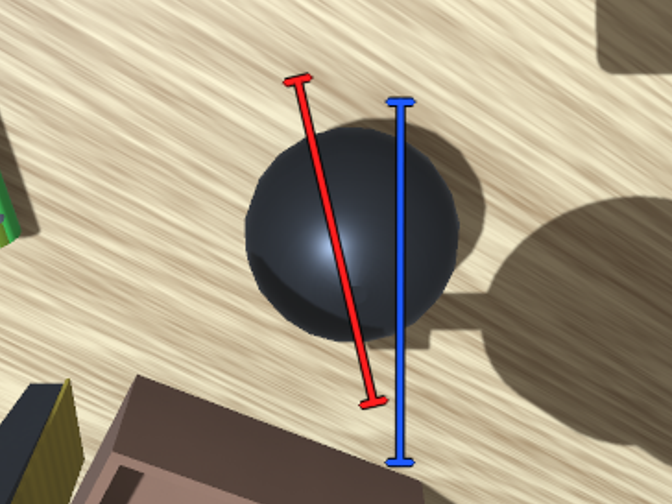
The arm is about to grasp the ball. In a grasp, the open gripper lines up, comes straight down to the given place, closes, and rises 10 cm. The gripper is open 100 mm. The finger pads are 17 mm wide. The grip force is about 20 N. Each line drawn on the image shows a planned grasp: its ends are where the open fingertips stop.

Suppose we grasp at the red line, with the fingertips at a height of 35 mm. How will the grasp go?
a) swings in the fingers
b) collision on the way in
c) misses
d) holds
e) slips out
d
